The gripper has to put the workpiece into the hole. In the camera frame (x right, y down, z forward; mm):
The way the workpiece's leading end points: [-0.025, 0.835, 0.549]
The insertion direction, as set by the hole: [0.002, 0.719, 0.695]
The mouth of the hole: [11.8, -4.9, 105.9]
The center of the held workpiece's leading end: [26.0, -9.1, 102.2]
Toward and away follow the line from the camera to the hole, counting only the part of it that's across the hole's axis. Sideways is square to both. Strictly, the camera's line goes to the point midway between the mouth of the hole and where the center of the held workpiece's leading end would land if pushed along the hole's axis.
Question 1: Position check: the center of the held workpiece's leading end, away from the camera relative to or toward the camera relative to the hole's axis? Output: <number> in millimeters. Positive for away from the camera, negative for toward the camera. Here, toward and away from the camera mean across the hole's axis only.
3.5
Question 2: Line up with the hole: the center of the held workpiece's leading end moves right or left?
left
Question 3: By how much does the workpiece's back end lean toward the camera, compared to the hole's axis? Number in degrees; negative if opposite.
-10.7
